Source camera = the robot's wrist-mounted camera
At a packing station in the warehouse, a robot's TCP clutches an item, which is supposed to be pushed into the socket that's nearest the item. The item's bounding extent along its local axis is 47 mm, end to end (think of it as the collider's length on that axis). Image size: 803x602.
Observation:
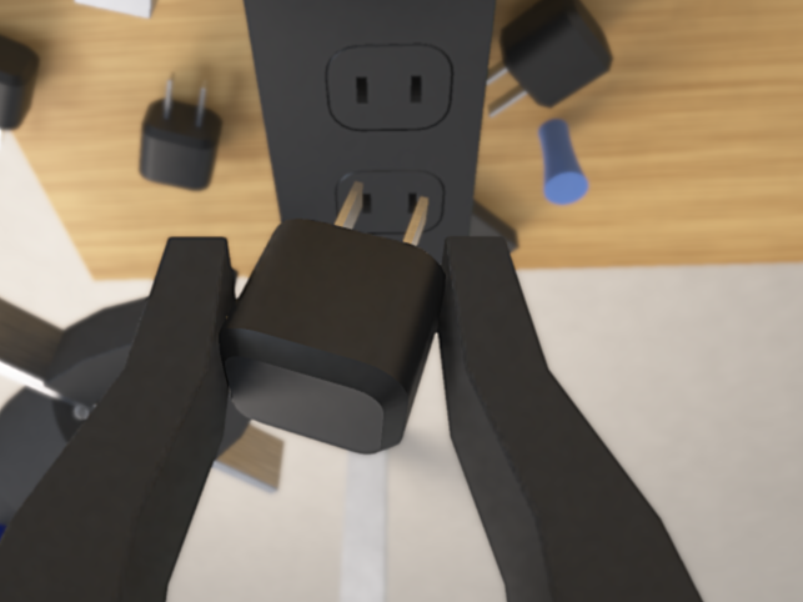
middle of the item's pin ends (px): (390, 200)
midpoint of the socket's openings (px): (389, 89)
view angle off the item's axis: 46°
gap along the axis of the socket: 43.6 mm
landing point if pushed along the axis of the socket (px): (392, 70)
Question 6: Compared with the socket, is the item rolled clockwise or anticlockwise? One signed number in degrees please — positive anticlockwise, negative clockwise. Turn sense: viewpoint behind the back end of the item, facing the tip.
-3
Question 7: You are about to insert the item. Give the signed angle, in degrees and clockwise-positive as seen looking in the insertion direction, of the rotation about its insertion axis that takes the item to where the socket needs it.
-3°
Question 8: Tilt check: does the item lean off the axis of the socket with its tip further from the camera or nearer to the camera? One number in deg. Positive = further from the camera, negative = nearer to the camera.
-1
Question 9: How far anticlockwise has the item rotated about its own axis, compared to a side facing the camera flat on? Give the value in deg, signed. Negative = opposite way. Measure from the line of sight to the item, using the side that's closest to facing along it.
13
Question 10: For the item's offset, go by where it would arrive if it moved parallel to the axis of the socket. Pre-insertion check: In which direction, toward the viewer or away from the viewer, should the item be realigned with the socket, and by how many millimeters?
Away from the viewer, 5.3 mm
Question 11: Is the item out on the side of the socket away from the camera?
No
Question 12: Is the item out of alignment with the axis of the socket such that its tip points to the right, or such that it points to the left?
right
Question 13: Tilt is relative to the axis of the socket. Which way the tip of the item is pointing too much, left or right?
It points too much to the right.
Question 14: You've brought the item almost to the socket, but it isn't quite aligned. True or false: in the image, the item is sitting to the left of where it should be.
False
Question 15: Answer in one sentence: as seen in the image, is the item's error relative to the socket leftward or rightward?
Its error is rightward.
